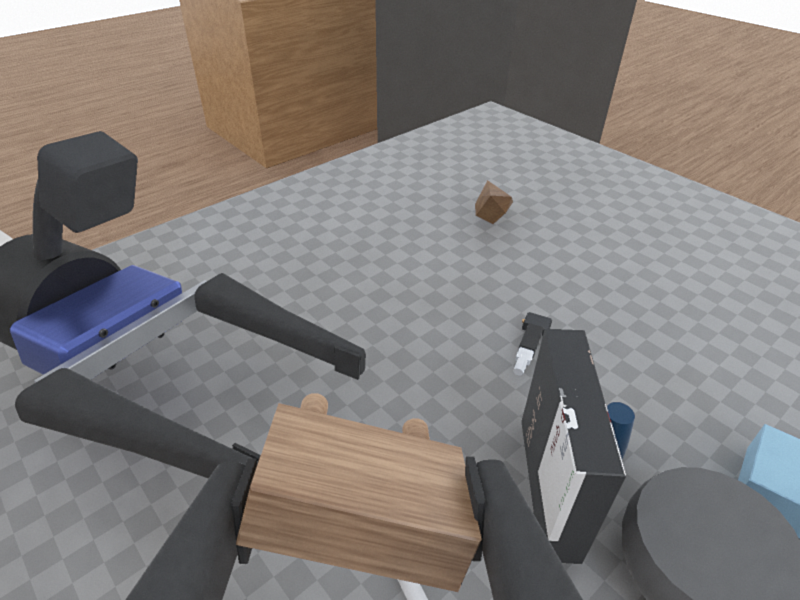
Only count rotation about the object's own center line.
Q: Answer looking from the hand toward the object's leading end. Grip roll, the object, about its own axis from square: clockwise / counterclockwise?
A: clockwise

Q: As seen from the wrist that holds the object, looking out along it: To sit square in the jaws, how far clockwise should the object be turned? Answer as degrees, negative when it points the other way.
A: -16

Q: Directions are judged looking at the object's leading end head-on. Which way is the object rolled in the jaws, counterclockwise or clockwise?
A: counterclockwise

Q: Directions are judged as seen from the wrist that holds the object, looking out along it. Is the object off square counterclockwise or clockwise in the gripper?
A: clockwise
